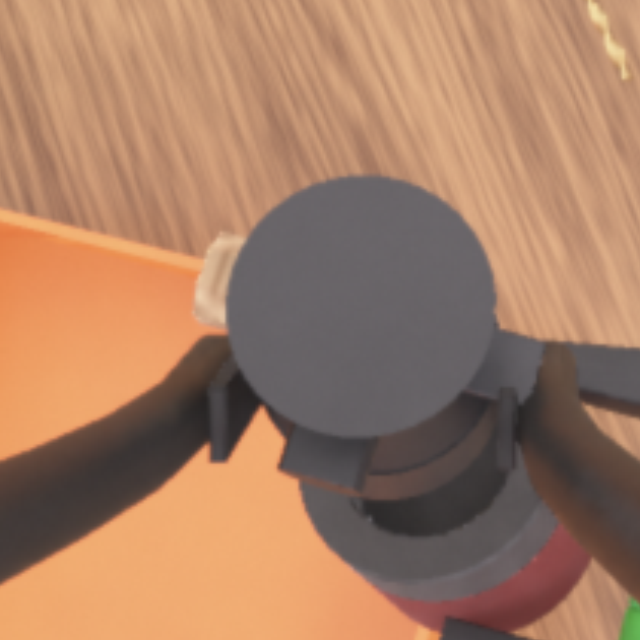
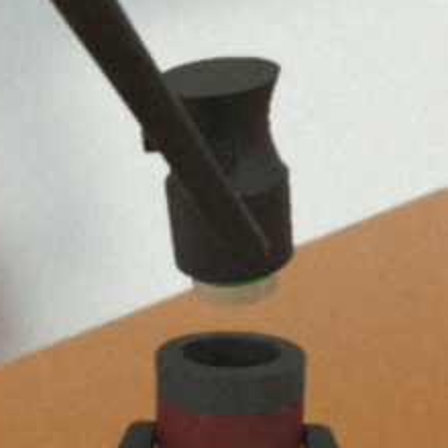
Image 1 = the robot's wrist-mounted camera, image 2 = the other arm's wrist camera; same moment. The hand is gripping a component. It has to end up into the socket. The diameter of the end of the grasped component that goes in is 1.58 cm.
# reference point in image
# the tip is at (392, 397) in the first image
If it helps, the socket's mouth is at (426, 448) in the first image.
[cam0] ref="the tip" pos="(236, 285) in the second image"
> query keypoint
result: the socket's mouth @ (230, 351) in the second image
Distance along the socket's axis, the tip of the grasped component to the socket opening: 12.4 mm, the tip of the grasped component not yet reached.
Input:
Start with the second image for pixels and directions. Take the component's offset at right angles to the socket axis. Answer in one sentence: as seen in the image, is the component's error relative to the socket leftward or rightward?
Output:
Its error is rightward.
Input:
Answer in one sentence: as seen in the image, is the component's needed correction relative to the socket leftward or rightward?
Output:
Its needed correction is leftward.
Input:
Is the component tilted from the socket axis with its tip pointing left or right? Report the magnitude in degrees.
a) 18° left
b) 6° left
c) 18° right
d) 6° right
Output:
d
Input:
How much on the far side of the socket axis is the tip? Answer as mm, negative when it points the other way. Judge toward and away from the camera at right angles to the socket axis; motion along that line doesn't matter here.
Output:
0
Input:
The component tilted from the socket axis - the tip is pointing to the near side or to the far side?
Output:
Far side
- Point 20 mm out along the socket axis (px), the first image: (368, 378)
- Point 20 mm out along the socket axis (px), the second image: (232, 243)
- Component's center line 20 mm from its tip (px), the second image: (226, 180)
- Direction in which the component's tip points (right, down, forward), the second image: [0.12, 0.82, 0.56]
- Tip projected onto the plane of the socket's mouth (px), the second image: (235, 351)
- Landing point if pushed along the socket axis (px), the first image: (426, 440)
